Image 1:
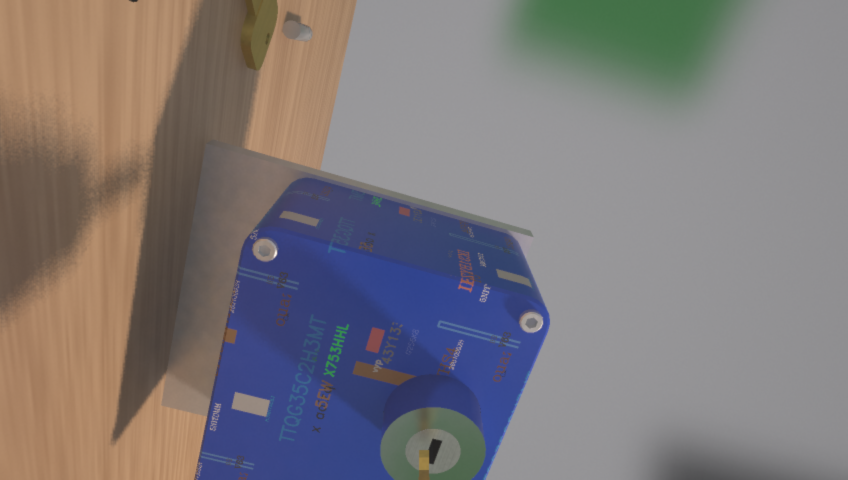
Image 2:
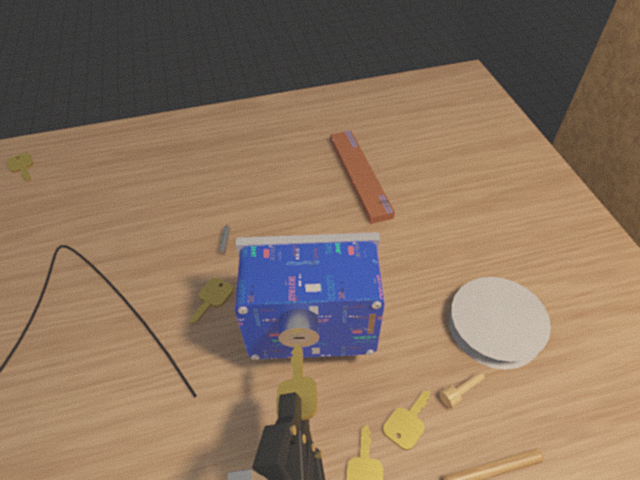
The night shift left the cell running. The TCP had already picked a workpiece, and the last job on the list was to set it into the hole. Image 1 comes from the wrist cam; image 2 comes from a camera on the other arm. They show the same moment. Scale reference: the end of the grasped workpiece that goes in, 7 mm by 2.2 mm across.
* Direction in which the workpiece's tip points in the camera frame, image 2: [-0.03, -0.78, 0.63]
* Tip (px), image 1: (424, 453)

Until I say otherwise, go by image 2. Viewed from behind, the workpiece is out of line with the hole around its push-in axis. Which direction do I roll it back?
Clockwise
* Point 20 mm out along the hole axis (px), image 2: (299, 368)
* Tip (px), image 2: (296, 345)

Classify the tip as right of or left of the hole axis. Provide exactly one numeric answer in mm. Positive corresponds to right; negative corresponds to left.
-1.4
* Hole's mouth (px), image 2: (298, 337)
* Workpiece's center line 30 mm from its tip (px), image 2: (296, 392)
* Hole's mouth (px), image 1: (432, 451)
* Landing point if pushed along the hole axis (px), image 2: (296, 340)
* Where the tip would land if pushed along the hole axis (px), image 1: (424, 443)
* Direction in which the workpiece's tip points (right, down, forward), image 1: [0.00, -0.35, 0.94]

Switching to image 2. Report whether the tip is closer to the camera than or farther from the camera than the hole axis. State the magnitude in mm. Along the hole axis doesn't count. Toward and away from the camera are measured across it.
Farther, 2.7 mm

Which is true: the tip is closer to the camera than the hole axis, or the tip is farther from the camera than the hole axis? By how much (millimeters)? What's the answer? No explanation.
Farther, 2.7 mm
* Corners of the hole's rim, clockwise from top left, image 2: (292, 337), (304, 336), (304, 338), (293, 339)
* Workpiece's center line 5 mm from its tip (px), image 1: (424, 469)
